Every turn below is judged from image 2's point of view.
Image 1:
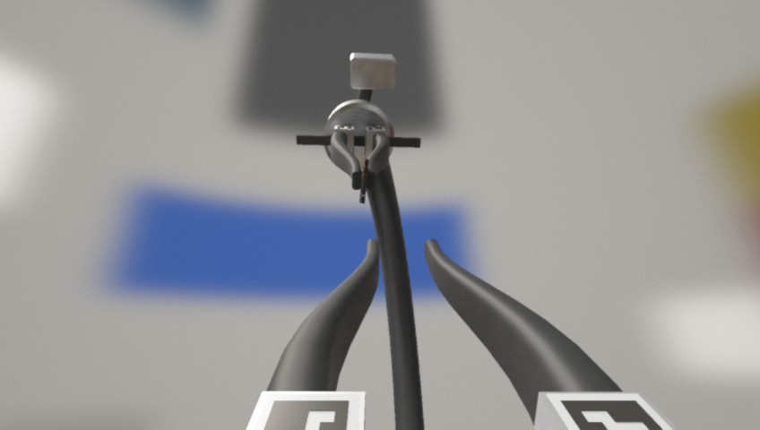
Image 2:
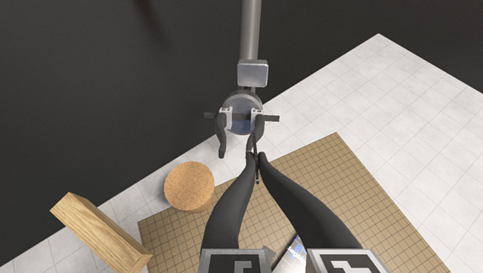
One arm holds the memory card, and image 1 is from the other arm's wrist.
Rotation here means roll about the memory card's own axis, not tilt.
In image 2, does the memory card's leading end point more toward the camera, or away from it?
Away
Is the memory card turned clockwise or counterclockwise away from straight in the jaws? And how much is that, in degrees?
5 degrees counterclockwise
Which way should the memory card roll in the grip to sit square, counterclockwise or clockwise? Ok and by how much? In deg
5 degrees clockwise
